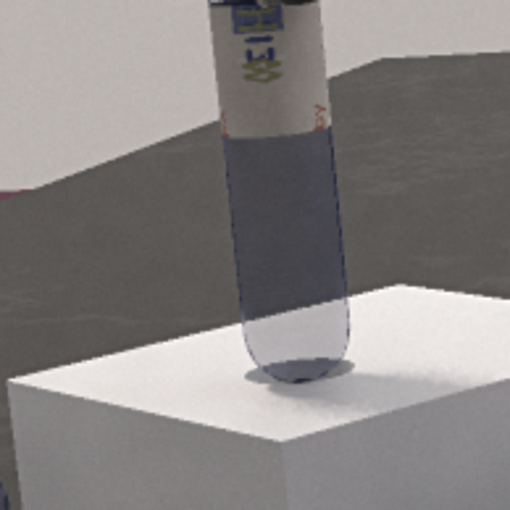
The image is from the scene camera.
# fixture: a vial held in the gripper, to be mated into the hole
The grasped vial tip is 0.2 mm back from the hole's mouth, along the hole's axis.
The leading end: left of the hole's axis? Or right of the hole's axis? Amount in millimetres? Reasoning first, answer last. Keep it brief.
Leading end at (302, 380), hole at (300, 370)
Gap along the axis ≈ 0.2 mm
Pushed straight in, it lands at (302, 381)
Its miss has a component of 1.1 px right
Scale that way ≈ 6.32 px/mm
Offset = 1.1 / 6.32 = 0.2 mm
Final answer: Right, 0.2 mm
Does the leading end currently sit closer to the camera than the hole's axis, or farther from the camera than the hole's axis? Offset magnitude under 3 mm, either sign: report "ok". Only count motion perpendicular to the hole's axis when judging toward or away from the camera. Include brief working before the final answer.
Leading end at (302, 380), hole at (300, 370)
Gap along the axis ≈ 0.2 mm
Pushed straight in, it lands at (302, 381)
Its miss has a component of 11.1 px closer to the camera
Scale that way ≈ 1.36 px/mm
Offset = 11.1 / 1.36 = 8.2 mm
Final answer: Closer
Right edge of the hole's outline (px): (355, 365)
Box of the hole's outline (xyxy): [244, 358, 355, 384]
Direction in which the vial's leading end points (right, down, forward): [0.09, 0.97, 0.21]
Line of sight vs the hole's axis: 78 degrees
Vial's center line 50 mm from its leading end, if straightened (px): (269, 63)
